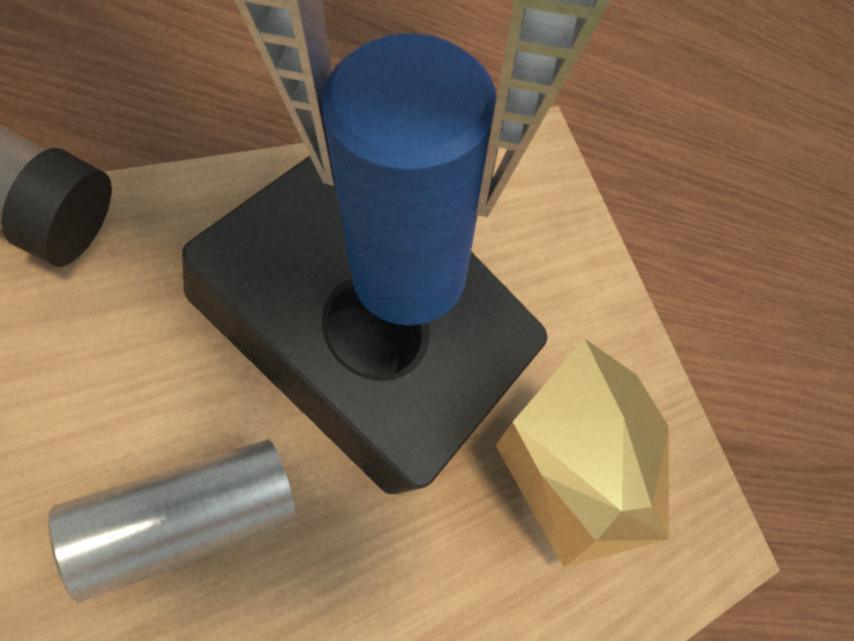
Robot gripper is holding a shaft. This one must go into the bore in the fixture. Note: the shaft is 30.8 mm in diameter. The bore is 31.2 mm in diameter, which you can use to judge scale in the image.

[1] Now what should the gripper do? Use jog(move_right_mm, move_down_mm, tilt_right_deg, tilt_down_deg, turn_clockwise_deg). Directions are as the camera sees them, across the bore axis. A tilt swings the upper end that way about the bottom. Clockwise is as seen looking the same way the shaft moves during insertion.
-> jog(-1.3, 5.2, 20, 5, 0)
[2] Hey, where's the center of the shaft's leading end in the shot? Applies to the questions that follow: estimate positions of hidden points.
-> (409, 277)
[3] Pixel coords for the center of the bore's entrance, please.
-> (377, 326)
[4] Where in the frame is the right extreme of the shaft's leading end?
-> (457, 276)
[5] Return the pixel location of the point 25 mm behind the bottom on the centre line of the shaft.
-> (409, 221)
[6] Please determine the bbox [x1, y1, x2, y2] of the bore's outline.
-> [328, 280, 423, 374]
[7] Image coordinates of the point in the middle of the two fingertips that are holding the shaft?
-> (408, 186)
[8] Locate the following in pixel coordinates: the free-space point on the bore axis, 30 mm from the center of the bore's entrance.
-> (410, 287)
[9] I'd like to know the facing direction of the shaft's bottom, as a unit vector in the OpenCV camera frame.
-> [0.00, 0.35, 0.94]
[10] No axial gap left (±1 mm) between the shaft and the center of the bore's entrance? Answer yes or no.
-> No
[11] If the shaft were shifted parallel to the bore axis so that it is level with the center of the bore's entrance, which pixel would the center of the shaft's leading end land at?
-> (381, 311)
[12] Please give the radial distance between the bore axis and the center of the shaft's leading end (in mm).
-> 5.3 mm
